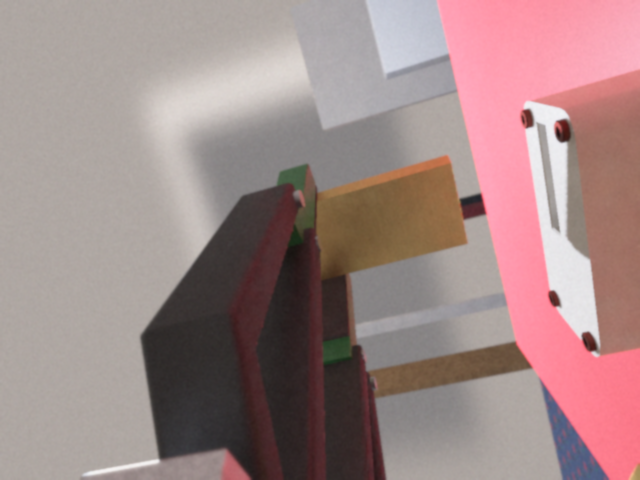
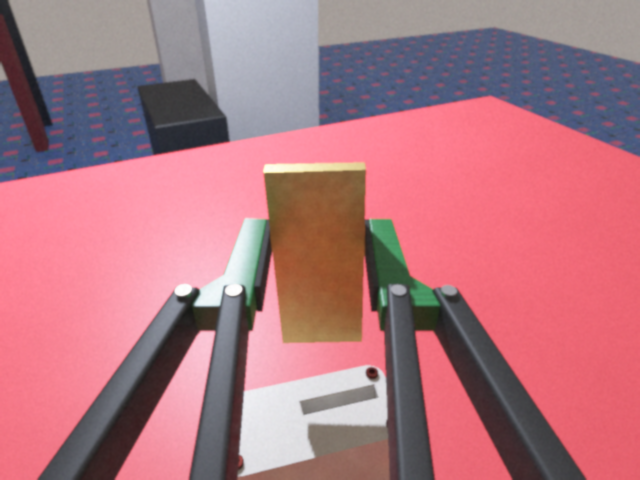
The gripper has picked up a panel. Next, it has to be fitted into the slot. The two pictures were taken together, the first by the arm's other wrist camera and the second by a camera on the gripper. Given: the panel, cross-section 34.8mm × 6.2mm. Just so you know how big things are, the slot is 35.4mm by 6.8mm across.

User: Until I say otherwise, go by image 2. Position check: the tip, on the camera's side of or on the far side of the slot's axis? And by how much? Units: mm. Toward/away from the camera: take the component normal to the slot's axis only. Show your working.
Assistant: Image 2: tip at (322,337), slot at (339,399)
Image 1: tip at (458,201), slot at (548,180)
Let g be the gap along the axis, d the offset away from image 2's camera, and s the offset to the right in image 2
s ≈ -8.2 mm
In image 2 it looks 25.4 mm out along the axis: 0.57 g + 0.82 d + 0.03 s = 25.4
In image 1 it looks 29.3 mm out along the axis: 0.96 g + 0.24 d - 0.17 s = 29.3
Solving: g = 25.7 mm, d = 13.4 mm
Answer: Far side, 13.4 mm

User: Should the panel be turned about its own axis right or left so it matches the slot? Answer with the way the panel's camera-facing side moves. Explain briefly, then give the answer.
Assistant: Across its tip, its midline runs from (283,338) to (361,336)
Matched to the slot, that would run from (283,345) to (359,329)
So it's rolled about 15° left
Answer: Right

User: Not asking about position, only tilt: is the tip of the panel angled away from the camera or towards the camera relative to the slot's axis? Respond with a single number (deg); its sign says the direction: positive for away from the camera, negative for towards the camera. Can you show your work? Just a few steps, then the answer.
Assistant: If it were straight, the panel would be seen about 42° from end-on
It's seen about 44° from end-on
Its rear end leans 44 - 42 = 2° away from the camera, so its tip points towards the camera
Answer: -2

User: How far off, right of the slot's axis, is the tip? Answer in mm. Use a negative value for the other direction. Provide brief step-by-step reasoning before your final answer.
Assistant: Tip at (322,337), slot at (339,399)
Gap along the axis ≈ 25.9 mm
Pushed straight in, it lands at (322,375)
Its miss has a component of 17.6 px left
Scale that way ≈ 2.15 px/mm
Offset = 17.6 / 2.15 = 8.2 mm
Answer: -8.2

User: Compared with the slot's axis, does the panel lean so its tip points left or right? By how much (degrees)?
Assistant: Right, 2°

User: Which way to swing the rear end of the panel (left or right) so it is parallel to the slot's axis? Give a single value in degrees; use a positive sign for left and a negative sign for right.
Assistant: -2

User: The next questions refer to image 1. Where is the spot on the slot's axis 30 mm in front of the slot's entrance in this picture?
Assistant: (452,205)

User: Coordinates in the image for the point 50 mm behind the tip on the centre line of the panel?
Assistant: (325,236)

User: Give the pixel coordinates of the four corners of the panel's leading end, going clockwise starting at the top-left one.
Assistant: (447,154), (451,162), (468,243), (464,234)

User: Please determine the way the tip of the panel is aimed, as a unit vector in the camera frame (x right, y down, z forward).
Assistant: [0.94, -0.26, -0.21]

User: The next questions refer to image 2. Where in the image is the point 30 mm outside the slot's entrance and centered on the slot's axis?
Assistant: (341,355)

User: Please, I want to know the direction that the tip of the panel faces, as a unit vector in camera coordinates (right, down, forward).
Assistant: [0.03, 0.83, 0.55]

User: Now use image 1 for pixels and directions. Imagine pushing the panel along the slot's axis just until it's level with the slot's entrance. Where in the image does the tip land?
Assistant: (533,181)

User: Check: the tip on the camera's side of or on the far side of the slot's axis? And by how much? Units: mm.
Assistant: Far side, 15.4 mm
